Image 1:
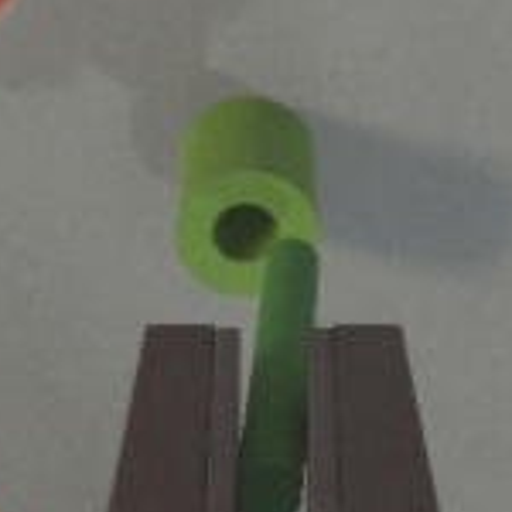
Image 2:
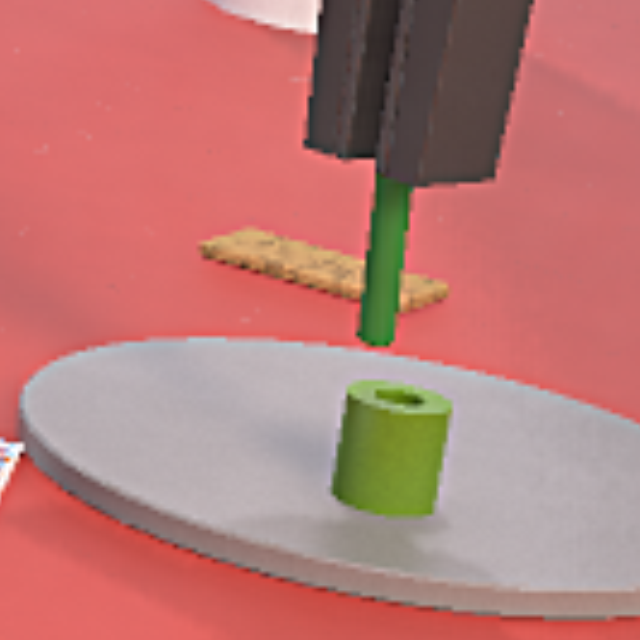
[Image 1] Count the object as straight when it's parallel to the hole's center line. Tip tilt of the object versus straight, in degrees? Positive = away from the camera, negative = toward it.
+7.4°
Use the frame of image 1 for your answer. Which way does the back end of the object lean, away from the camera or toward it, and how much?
Toward the camera, 7.4 degrees.
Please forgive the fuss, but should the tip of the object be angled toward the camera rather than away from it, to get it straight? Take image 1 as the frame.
Yes
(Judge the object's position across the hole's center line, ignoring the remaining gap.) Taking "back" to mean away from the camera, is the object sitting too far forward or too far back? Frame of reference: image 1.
too far forward
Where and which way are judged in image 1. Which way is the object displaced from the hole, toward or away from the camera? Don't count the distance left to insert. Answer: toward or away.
toward
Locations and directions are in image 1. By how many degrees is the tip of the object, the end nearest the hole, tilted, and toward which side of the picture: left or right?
3.4° to the right
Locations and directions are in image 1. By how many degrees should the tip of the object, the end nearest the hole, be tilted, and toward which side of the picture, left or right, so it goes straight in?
3.4° to the left
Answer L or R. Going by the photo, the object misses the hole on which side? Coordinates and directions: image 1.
R
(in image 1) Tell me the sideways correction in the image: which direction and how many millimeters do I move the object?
Left, 4.1 mm
